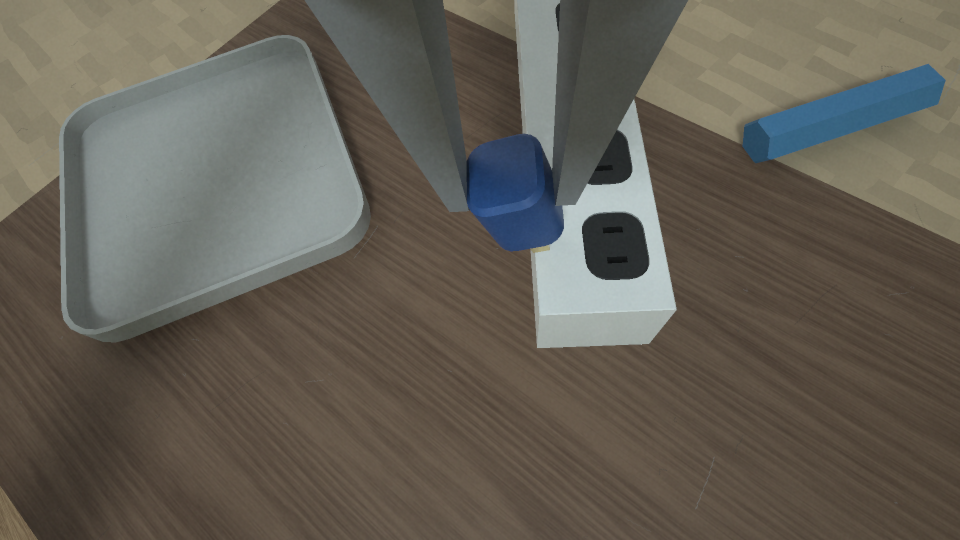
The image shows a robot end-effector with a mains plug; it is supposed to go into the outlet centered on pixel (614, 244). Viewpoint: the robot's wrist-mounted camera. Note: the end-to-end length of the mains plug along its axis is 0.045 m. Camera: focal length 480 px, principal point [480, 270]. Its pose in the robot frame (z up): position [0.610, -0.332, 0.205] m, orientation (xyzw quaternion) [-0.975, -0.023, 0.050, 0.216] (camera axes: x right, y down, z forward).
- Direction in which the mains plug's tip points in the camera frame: [0.36, 0.34, 0.87]

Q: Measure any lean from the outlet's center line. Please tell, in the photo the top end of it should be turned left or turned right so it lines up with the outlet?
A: right
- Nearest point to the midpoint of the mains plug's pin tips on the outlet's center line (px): [617, 238]

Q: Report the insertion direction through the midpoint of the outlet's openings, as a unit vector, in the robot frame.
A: [0.00, 0.00, -1.00]
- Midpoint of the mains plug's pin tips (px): [540, 234]
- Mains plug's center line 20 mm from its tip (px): [525, 210]

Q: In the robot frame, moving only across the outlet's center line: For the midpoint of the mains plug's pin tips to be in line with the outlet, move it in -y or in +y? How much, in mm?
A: 1 mm -y

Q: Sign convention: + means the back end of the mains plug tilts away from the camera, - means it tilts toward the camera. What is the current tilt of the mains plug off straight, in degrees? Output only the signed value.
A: -8

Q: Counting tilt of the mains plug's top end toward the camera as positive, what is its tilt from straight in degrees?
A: 8°
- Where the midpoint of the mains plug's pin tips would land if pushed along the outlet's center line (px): [540, 240]

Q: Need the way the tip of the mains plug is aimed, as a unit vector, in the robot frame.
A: [0.27, 0.08, -0.96]
